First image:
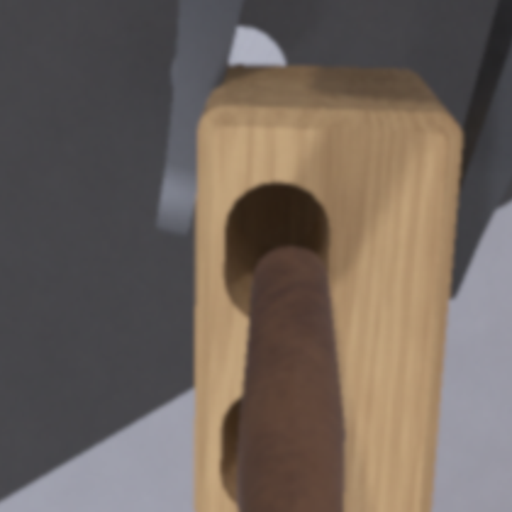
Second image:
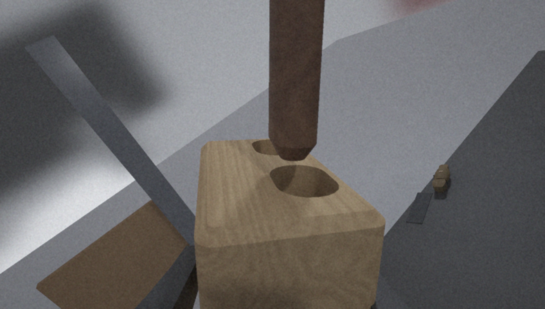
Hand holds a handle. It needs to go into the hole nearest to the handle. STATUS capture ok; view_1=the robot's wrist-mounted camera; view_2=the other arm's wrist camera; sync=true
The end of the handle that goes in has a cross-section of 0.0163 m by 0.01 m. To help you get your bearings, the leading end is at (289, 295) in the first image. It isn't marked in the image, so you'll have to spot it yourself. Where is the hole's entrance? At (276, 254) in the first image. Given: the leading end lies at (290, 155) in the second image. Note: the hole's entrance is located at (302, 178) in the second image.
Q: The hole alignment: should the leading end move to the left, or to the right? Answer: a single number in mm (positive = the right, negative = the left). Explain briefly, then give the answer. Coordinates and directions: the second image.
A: Leading end at (290, 155), hole at (302, 178)
Gap along the axis ≈ 4.8 mm
Pushed straight in, it lands at (290, 173)
Its miss has a component of 12.2 px to the left
Scale that way ≈ 4.09 px/mm
Offset = 12.2 / 4.09 = 3.0 mm
Final answer: 3.0
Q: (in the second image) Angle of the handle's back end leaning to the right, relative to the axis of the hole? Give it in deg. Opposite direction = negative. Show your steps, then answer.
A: Leading end at (290, 155)
30 mm back along its center line: (295, 22)
If it were straight, that would be at (294, 22)
The difference has a component of 1.0 px to the right
At about 4.63 px/mm, that's 1.0 / 4.63 = 0.2 mm
Its back end leans asin(0.2 / 30) = 0° that way
Final answer: 0
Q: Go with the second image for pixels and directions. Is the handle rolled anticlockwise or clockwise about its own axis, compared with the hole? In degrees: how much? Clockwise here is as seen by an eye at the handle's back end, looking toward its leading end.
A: Clockwise, 1°
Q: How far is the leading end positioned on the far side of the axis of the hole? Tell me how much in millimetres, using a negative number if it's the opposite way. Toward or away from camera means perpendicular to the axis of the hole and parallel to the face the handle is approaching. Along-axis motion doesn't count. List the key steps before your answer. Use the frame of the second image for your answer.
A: The second image: leading end at (290, 155), hole at (302, 178)
The first image: leading end at (289, 295), hole at (276, 254)
Let g be the gap along the axis, d the offset away from the second image's camera, and s the offset to the right in the second image
s ≈ -3.0 mm
In the second image it looks 5.7 mm out along the axis: 0.93 g + 0.37 d + 0.01 s = 5.7
In the first image it looks 5.4 mm out along the axis: 0.31 g + 0.9 d - 0.31 s = 5.4
Solving: g = 4.8 mm, d = 3.3 mm
Final answer: 3.3
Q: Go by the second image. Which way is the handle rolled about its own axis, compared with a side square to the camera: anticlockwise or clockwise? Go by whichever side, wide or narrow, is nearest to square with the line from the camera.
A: Anticlockwise
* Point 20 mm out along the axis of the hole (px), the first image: (276, 307)
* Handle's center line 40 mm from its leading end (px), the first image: (290, 436)
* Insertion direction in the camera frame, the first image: [0.00, -0.28, 0.96]
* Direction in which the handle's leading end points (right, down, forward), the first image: [0.01, -0.28, 0.96]
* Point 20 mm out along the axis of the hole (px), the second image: (305, 93)
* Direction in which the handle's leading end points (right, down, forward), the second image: [-0.01, 0.96, 0.29]
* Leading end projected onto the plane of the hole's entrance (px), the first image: (289, 282)
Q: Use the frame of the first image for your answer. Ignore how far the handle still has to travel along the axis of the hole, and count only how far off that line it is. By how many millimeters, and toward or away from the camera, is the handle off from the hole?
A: 4.1 mm away from the camera.
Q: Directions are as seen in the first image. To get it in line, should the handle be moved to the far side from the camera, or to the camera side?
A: To the camera side, 4.1 mm.
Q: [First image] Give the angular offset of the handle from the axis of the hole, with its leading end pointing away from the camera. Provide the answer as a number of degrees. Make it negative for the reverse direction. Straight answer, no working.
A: 0
